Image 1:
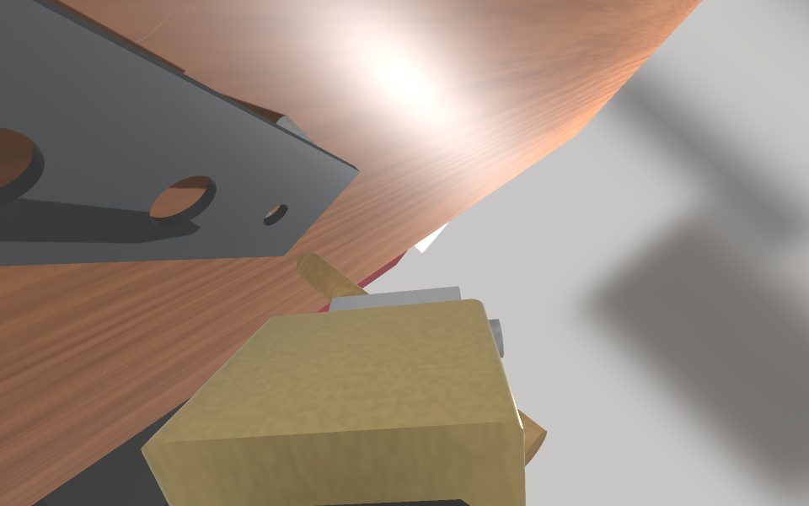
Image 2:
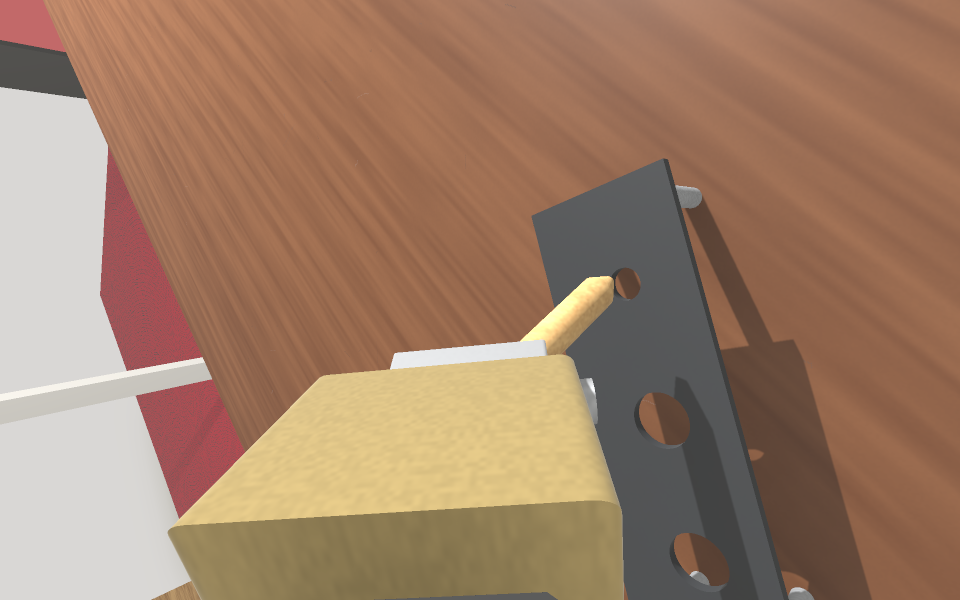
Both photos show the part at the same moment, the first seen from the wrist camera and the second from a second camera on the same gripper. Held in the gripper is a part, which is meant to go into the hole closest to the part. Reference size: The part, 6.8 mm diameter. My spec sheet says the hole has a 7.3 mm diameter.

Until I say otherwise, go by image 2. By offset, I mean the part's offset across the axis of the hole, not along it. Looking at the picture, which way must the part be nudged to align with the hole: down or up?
Down

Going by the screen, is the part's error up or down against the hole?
The error is up on the screen.

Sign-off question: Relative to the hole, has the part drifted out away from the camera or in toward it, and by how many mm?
In toward the camera, 3 mm

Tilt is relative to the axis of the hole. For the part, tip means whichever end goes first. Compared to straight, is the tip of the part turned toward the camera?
Yes

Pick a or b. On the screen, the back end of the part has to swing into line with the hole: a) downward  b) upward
b

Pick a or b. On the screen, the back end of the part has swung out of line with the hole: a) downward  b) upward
a

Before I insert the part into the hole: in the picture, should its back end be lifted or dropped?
Lifted
